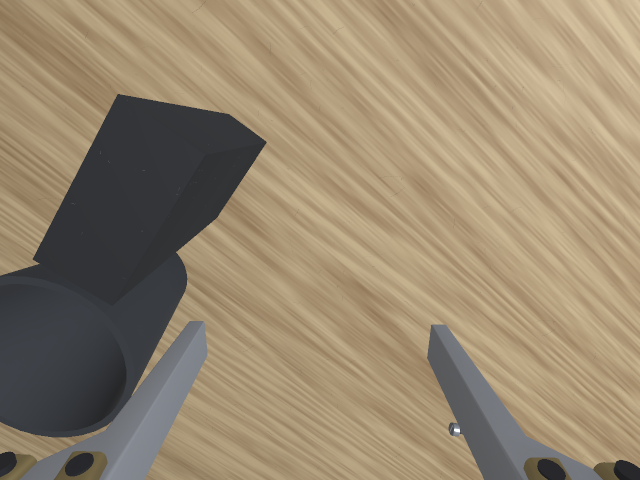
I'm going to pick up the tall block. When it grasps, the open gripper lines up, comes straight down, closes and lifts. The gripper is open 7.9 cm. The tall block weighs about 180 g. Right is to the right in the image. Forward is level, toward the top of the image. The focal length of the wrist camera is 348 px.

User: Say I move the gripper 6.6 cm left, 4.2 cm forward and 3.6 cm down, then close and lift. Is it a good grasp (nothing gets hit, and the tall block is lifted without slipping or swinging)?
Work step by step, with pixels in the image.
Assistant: Open fingertips: (65, 202) and (254, 205)
Their height above the table: 8.2 cm
Way in: clear.
The fingers overlap it by 4.0 cm from their tips.
Width at the pads: 3.9 cm
Once gripped, the pads press on it about 5° from head-on.
Weight: about 180 g
Center of mass: (187, 181), 0.8 cm horizontally from the middle of where it's gripped
The pads can hold that.
Answer: Yes.
